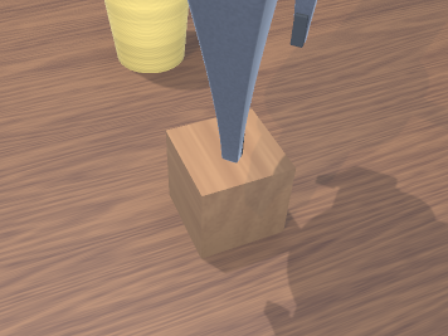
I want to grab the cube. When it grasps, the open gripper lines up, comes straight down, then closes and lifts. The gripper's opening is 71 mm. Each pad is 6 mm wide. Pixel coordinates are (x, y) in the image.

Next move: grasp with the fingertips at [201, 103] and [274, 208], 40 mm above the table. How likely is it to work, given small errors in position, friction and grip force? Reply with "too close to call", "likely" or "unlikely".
too close to call
